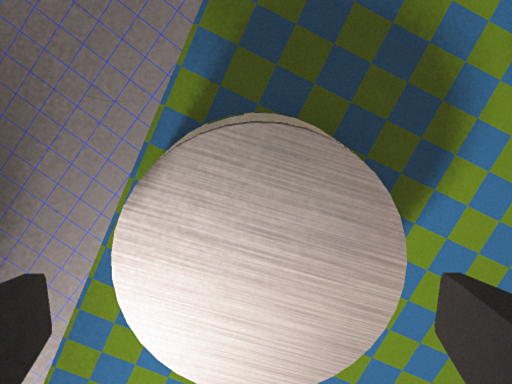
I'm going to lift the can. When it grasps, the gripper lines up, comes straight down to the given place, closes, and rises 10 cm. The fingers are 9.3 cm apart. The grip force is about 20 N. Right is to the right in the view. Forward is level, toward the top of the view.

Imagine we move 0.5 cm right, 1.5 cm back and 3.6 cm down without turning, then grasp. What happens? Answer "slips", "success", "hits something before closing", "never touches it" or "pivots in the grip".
success
